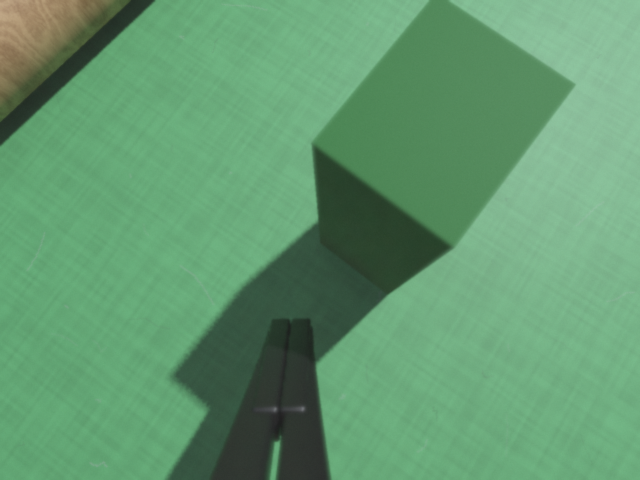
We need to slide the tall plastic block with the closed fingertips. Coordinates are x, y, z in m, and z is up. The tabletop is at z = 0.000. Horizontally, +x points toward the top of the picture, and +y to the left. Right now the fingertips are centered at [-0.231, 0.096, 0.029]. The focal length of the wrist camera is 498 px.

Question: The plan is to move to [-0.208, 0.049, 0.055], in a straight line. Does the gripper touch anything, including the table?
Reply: Yes

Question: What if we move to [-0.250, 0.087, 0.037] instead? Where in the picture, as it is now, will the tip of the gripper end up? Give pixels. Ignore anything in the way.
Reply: [324, 406]

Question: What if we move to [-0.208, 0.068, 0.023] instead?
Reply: [390, 249]
